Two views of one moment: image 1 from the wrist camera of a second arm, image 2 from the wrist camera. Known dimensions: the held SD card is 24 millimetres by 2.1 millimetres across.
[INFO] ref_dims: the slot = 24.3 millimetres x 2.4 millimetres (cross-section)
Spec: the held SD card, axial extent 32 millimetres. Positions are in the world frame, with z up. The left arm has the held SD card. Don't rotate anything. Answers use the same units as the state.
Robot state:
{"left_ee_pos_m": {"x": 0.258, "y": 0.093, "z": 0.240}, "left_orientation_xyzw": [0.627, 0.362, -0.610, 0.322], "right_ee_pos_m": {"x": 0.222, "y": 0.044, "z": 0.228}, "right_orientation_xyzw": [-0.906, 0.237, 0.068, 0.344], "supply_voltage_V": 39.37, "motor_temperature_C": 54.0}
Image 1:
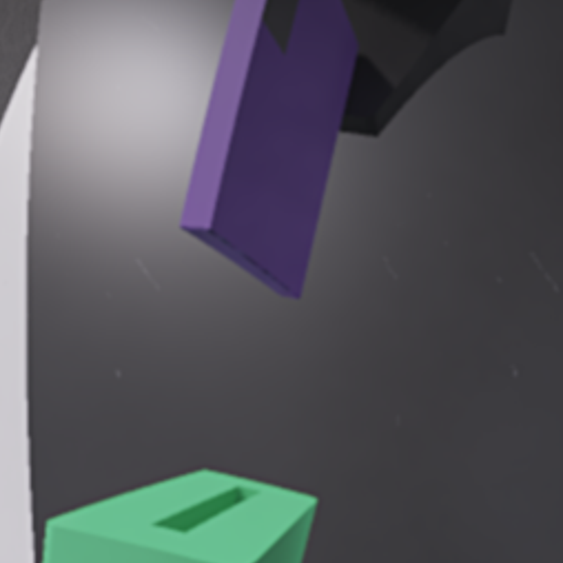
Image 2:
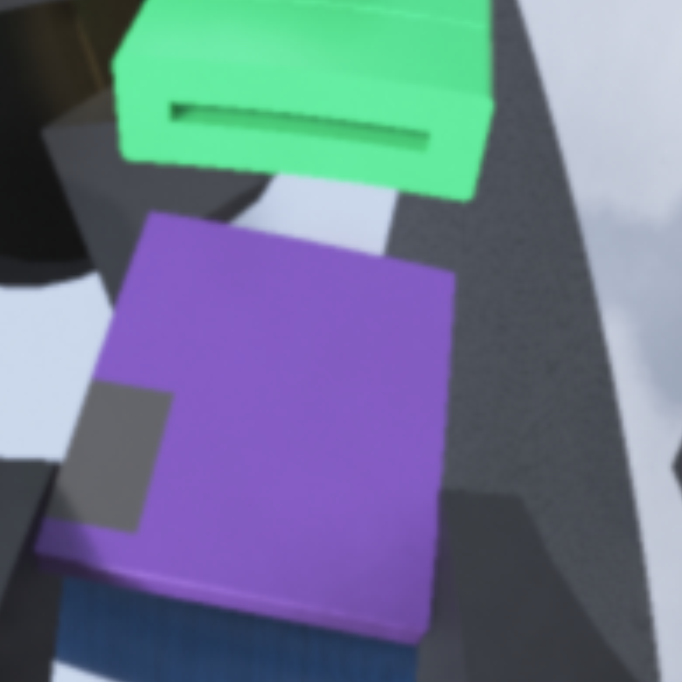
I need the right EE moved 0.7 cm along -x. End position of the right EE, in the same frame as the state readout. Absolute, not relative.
{"x": 0.215, "y": 0.044, "z": 0.228}
